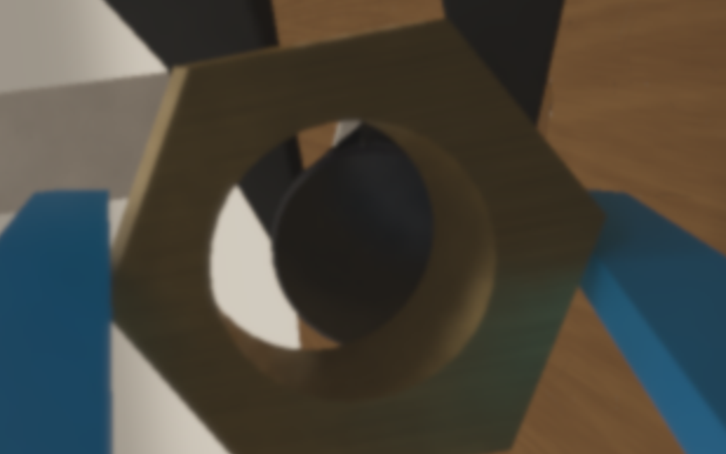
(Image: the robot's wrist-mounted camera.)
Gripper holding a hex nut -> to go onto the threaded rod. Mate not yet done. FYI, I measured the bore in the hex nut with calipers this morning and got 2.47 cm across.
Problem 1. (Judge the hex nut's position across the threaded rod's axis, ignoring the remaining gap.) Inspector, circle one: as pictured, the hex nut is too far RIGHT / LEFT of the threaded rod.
Left

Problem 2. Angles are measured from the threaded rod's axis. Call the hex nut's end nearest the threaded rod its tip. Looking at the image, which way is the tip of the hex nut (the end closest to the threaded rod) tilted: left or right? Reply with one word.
left

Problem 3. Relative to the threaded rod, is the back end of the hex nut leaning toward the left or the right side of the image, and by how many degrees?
Toward the right side, 20 degrees

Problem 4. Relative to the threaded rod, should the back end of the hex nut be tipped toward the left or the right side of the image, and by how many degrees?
Toward the left side, 20 degrees

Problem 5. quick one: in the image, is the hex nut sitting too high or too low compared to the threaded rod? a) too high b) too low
a

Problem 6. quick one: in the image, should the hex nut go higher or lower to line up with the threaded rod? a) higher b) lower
b

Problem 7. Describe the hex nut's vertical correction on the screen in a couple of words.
Move it down

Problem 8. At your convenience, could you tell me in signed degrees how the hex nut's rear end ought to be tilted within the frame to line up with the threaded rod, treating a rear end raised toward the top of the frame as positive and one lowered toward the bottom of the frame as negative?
-5°

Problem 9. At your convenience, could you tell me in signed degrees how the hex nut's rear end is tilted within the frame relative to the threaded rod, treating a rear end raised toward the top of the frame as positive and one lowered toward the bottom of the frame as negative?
+5°

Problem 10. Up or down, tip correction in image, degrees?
Up 5°
